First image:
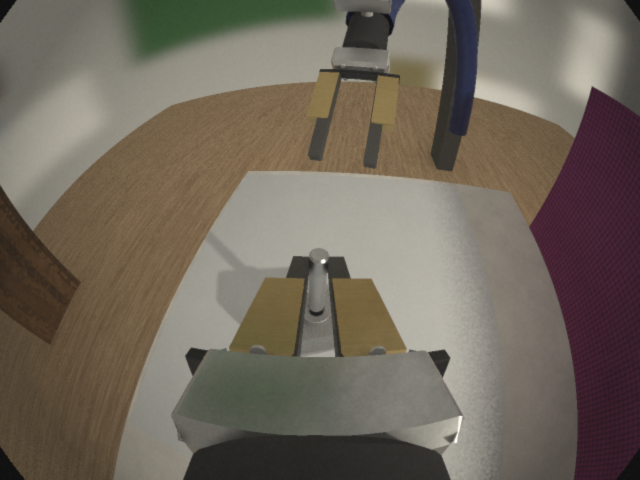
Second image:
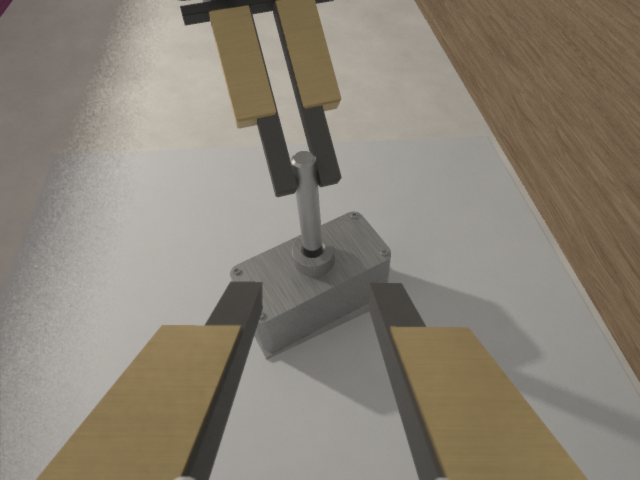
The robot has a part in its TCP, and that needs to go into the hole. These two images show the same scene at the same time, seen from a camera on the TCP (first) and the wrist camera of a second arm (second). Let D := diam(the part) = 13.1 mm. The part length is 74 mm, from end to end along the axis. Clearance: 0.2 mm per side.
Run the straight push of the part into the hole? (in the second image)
Yes. It's lined up and straight, so push it straight in.

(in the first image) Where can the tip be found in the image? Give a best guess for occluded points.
(316, 306)

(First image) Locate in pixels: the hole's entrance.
(316, 308)

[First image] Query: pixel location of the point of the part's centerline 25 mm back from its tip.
(317, 292)

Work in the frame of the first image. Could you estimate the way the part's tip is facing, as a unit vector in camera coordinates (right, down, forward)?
[-0.04, 0.69, 0.72]

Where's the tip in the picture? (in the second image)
(312, 243)

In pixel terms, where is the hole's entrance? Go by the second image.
(313, 248)

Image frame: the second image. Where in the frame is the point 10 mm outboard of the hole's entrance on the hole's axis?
(311, 239)

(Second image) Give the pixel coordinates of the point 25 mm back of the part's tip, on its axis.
(309, 218)

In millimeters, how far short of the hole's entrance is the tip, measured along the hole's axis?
5.6 mm

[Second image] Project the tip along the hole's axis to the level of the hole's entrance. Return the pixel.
(313, 248)

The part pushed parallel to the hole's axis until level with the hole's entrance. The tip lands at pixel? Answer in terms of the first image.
(316, 308)
